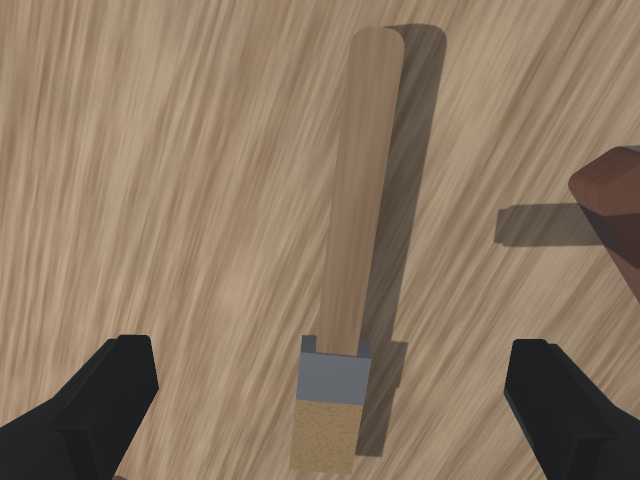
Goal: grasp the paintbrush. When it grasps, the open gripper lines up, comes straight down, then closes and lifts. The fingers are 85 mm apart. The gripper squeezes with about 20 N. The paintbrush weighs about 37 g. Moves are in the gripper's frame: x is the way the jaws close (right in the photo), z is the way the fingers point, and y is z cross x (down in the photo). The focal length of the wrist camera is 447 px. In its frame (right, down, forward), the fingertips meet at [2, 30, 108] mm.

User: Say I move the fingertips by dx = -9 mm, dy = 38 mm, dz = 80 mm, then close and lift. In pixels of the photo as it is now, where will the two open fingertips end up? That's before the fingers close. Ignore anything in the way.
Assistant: [214, 319] and [406, 320]

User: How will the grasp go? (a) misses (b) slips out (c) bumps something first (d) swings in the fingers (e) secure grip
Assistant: e
